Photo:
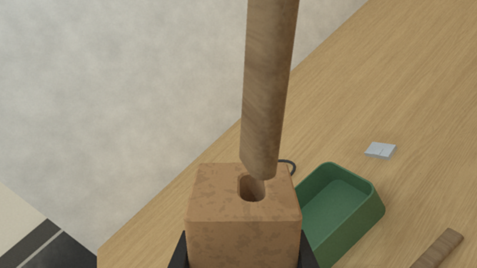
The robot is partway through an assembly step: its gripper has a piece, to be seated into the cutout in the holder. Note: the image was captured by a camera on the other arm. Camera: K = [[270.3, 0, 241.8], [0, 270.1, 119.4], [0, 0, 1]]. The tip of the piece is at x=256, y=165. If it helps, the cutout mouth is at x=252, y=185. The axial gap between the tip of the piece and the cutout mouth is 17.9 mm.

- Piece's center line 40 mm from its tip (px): x=270, y=20
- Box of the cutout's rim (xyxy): [239, 172, 265, 200]
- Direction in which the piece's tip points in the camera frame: [-0.05, 0.89, 0.45]
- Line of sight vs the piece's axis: 54°
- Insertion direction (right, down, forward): [0.01, 0.92, 0.39]
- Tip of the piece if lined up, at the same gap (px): x=252, y=142
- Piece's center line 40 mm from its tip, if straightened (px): x=259, y=19
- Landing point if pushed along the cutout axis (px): x=255, y=213
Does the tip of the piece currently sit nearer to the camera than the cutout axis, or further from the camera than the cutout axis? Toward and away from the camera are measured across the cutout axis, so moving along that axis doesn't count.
Nearer
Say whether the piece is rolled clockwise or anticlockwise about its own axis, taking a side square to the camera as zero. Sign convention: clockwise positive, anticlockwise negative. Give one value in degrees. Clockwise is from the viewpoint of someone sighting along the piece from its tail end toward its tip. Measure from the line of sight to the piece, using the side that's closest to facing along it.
-27
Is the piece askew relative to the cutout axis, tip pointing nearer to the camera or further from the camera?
Further
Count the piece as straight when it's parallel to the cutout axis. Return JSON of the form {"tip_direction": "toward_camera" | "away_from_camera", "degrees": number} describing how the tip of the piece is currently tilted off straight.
{"tip_direction": "away_from_camera", "degrees": 4}
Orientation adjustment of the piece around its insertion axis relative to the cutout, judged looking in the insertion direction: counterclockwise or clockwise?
clockwise
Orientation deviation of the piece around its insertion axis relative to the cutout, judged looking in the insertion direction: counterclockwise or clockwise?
counterclockwise
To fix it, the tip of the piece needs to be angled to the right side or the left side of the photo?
It needs to be angled to the right side.
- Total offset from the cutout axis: 15 mm
